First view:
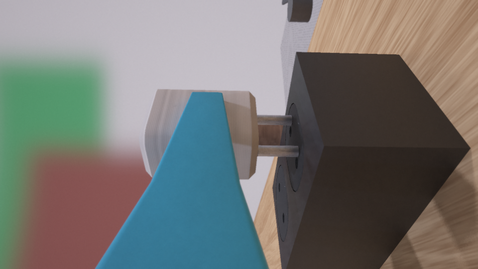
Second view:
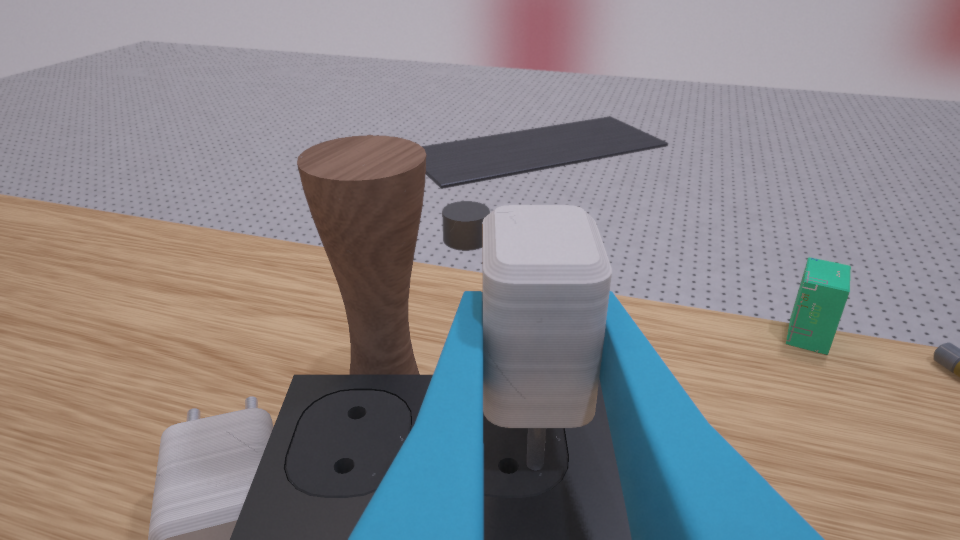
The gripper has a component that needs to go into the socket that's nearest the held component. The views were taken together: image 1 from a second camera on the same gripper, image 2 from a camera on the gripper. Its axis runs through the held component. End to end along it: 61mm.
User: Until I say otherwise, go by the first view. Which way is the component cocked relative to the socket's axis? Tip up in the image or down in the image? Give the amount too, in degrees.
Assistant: 0.0°
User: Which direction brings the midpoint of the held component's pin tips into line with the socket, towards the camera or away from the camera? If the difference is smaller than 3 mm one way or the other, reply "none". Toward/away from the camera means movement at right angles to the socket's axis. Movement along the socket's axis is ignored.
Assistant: away
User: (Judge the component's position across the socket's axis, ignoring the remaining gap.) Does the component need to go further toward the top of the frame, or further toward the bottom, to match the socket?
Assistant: Further toward the bottom
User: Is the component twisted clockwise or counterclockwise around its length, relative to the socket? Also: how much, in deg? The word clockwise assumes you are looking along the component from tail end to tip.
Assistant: 0.0°
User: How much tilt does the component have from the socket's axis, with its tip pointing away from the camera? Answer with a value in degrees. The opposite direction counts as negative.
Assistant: 0.0
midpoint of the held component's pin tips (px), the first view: [295, 135]
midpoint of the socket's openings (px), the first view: [293, 146]
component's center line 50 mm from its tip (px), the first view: [175, 133]
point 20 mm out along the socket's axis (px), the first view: [247, 145]
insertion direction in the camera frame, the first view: [1.00, 0.02, 0.04]
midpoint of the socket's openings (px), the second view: [507, 437]
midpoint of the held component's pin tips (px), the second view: [532, 437]
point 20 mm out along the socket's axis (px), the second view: [508, 379]
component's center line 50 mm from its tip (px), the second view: [541, 274]
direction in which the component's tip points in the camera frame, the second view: [0.00, 0.86, 0.51]
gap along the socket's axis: 0.2 mm
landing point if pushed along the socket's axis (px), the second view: [532, 437]
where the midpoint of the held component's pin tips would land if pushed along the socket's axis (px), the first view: [295, 135]
